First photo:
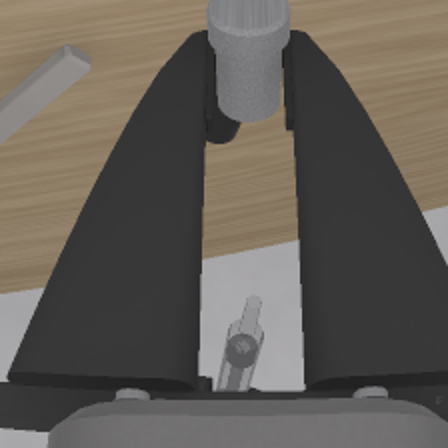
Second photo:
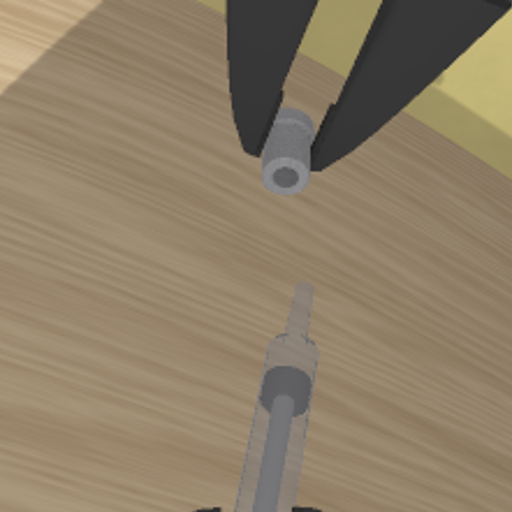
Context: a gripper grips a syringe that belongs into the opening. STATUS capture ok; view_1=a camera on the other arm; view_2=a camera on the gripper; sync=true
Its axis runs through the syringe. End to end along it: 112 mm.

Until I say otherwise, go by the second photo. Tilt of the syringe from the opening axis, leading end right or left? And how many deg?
right, 6°

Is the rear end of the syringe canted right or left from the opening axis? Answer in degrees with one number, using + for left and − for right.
6

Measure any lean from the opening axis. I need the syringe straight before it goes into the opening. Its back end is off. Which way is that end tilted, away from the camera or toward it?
Toward the camera.

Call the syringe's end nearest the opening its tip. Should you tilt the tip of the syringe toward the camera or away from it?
toward

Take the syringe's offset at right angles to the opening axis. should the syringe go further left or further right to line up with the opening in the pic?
further left

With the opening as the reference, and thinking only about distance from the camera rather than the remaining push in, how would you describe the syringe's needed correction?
Further from the camera

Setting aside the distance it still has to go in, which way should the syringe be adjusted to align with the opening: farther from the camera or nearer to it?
Farther

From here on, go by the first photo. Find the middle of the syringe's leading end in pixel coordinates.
(254, 301)

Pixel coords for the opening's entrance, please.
(249, 100)

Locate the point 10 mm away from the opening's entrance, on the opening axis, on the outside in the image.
(249, 128)

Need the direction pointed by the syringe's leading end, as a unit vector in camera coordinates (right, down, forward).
[0.11, -0.72, -0.68]

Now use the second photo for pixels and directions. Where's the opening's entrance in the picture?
(285, 177)

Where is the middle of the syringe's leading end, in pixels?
(304, 288)

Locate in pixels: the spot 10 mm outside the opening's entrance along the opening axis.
(284, 196)

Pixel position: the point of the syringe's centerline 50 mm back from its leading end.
(276, 445)

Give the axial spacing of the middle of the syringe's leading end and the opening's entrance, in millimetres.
67.4 mm

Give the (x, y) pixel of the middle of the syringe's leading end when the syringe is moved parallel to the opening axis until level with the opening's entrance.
(305, 136)

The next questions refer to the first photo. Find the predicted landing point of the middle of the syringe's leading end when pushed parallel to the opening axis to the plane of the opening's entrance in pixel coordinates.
(254, 154)

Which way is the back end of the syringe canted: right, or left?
It's canted left.

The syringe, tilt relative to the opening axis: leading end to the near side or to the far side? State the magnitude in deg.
0°
